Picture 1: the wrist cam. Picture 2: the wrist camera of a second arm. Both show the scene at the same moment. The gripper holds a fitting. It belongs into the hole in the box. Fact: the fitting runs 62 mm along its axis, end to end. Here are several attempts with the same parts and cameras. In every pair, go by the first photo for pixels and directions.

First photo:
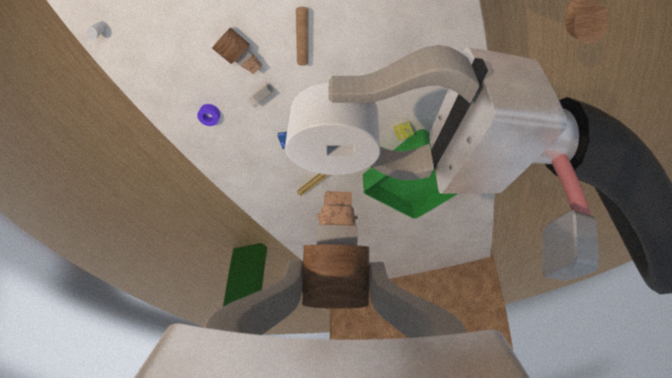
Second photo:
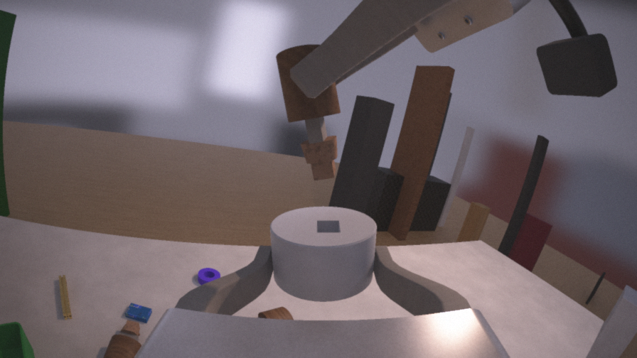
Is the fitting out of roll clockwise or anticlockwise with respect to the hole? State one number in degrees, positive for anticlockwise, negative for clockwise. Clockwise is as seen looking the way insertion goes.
-6
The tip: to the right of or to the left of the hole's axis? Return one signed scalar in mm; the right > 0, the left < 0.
-1
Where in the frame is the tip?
(337, 193)
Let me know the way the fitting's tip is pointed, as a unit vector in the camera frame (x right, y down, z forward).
[0.02, -0.97, 0.26]
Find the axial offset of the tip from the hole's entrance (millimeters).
27

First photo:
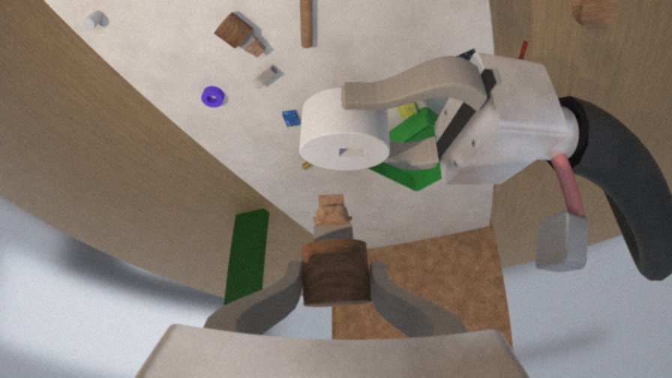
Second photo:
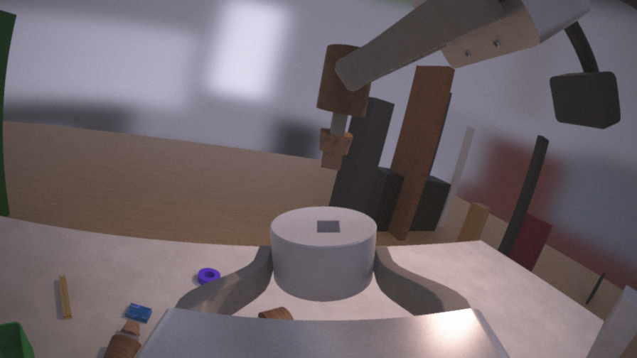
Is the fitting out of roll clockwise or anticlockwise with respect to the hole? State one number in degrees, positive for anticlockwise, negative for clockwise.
0
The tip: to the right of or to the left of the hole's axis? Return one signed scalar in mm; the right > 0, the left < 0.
-13
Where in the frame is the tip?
(331, 198)
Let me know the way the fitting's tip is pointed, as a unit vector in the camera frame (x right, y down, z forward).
[-0.06, -0.88, 0.47]
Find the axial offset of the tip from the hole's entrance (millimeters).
30

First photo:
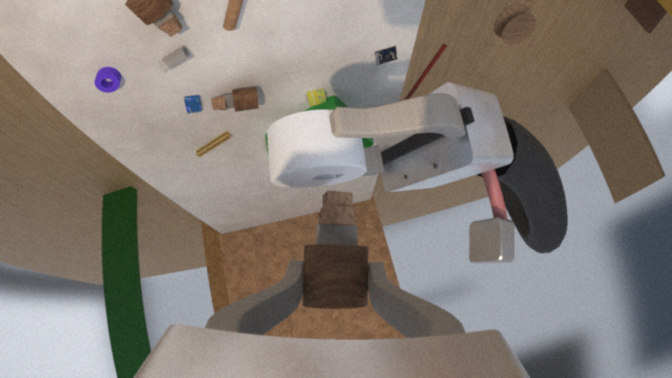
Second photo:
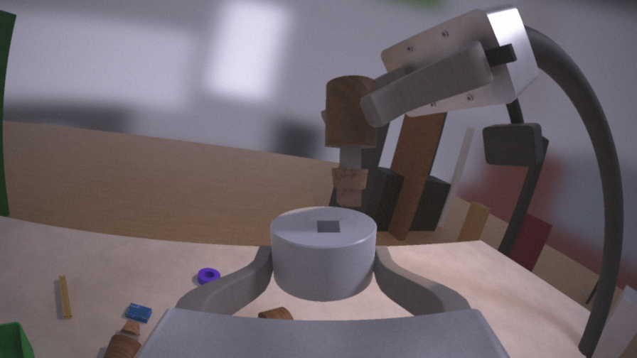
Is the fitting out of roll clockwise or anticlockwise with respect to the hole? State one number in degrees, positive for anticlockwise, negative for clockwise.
7
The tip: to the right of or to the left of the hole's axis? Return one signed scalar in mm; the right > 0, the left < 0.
4
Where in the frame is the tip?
(337, 193)
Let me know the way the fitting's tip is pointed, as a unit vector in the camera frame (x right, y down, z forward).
[0.02, -0.97, 0.26]
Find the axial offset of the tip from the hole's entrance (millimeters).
12

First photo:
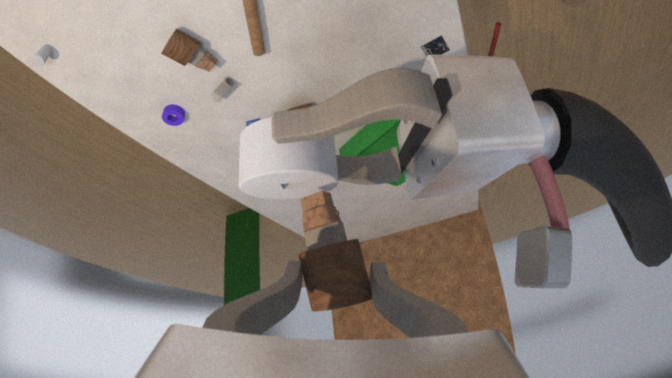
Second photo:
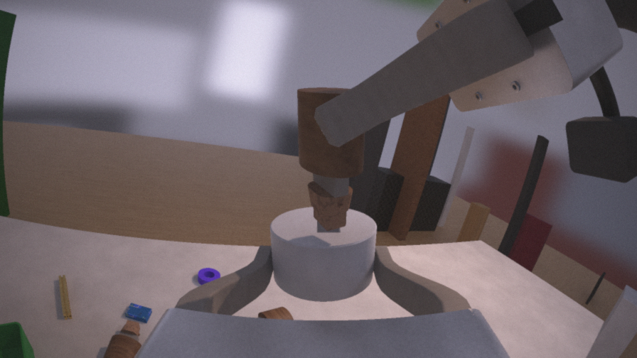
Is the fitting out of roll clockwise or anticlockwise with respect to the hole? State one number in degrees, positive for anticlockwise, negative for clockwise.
27
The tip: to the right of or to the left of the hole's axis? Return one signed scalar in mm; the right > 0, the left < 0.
11
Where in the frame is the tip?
(315, 195)
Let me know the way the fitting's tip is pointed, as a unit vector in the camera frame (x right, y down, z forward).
[-0.24, -0.94, 0.25]
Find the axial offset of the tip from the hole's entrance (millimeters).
7

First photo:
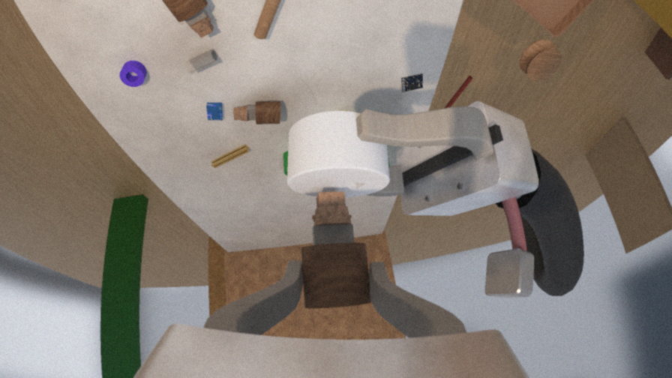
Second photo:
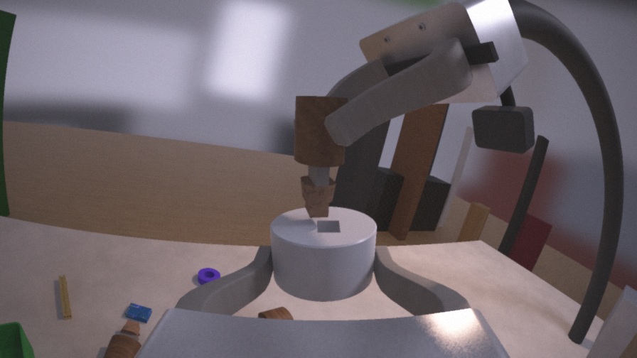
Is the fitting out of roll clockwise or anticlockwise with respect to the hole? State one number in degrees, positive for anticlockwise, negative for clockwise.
13
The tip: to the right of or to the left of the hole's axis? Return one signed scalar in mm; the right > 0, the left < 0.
-10
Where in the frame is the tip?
(330, 194)
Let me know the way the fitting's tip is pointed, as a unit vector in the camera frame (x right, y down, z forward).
[-0.08, -0.95, 0.30]
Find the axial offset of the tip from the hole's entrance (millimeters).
5

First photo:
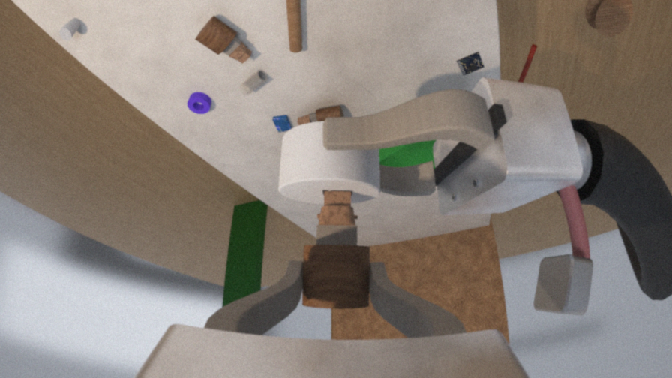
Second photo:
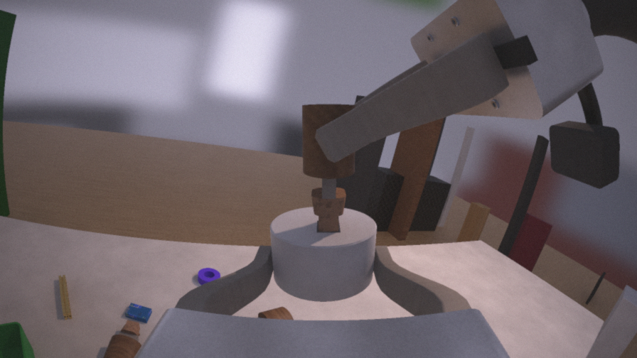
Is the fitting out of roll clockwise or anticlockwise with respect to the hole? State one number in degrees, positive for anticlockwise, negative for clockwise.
0
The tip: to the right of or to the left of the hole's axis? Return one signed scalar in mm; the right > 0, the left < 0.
0
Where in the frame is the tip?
(337, 193)
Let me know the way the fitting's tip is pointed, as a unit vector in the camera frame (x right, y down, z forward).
[0.02, -0.97, 0.26]
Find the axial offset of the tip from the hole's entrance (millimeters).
0
